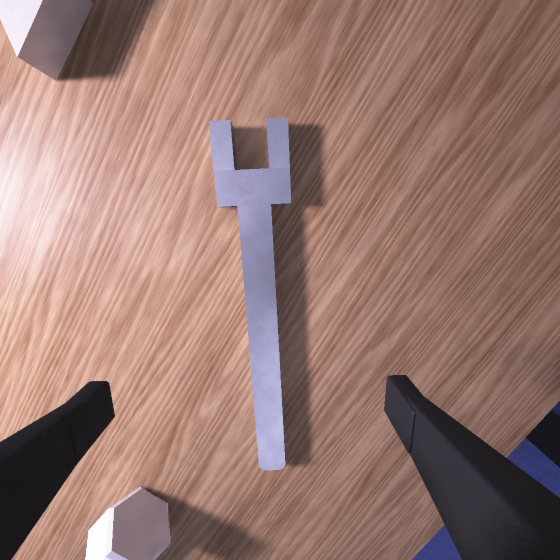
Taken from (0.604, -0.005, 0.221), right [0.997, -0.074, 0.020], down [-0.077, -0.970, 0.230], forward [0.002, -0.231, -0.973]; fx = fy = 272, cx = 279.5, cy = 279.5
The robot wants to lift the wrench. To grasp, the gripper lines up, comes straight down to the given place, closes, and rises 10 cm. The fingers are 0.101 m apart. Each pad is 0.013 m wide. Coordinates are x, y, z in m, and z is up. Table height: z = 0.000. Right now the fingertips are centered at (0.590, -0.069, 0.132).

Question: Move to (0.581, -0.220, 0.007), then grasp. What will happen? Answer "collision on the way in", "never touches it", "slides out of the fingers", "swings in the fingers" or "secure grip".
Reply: swings in the fingers
